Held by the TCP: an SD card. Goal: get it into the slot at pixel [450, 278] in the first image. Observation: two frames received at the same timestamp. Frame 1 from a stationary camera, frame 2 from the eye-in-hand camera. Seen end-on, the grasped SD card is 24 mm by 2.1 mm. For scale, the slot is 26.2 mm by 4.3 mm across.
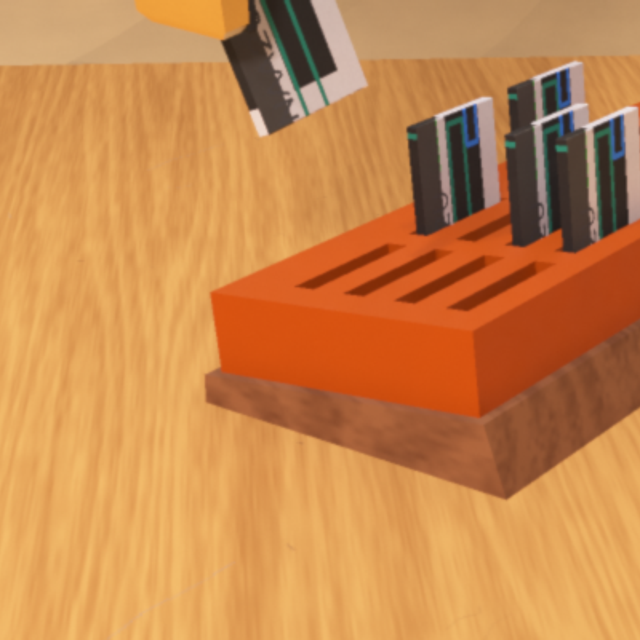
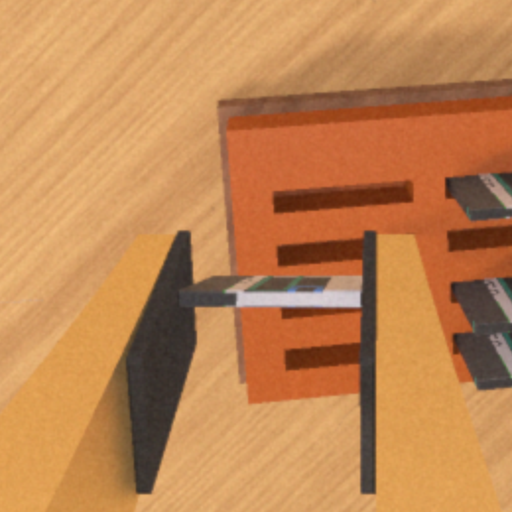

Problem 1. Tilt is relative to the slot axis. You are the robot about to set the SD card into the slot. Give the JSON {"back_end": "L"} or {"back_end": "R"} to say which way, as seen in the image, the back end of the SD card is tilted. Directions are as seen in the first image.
{"back_end": "L"}
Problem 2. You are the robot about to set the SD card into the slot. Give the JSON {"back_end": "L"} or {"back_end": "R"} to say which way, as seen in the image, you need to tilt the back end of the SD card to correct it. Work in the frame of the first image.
{"back_end": "R"}
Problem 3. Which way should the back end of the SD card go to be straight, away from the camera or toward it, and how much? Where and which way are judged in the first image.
Toward the camera, 6 degrees.
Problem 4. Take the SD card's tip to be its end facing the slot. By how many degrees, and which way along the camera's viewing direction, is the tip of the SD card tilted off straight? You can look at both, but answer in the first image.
6° toward the camera
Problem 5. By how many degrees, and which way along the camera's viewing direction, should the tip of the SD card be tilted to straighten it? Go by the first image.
6° away from the camera
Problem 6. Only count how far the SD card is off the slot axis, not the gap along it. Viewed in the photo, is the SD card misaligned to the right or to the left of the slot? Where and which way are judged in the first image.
Left
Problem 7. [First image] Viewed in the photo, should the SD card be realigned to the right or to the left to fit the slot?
Right
